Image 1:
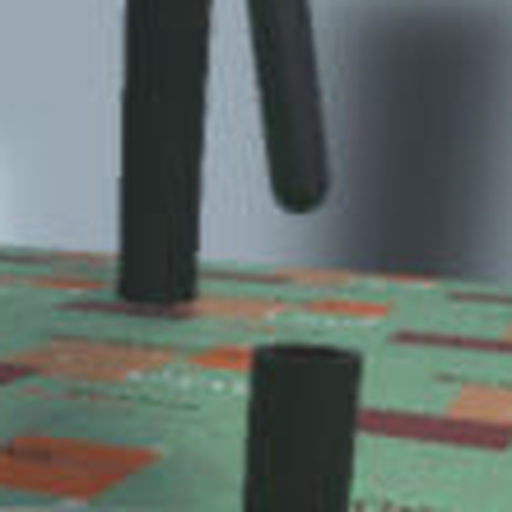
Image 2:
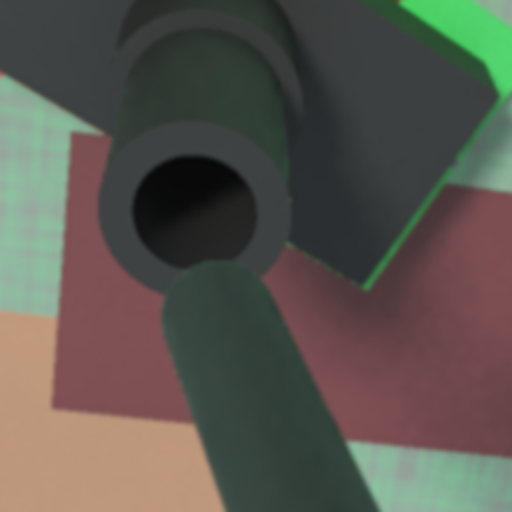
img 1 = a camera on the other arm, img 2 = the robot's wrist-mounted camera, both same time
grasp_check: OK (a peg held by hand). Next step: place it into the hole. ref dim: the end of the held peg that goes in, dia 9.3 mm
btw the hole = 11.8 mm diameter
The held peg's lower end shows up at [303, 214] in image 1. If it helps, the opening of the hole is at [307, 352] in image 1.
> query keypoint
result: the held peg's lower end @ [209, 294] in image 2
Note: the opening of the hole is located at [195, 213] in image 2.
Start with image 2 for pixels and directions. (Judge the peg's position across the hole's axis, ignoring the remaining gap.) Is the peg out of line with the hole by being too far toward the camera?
Yes
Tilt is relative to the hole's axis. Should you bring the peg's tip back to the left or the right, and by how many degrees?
The right, 12°
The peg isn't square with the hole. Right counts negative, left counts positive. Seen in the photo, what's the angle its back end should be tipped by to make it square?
12°
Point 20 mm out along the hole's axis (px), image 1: [316, 225]
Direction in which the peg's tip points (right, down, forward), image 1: [0.15, 0.96, 0.24]
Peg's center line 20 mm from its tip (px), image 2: [259, 412]
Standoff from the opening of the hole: 21.7 mm
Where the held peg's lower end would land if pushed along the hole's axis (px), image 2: [214, 198]
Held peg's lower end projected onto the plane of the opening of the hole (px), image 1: [294, 353]
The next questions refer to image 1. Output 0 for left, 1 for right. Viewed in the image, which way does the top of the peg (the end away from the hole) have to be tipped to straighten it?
1
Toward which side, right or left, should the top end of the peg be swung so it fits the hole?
right
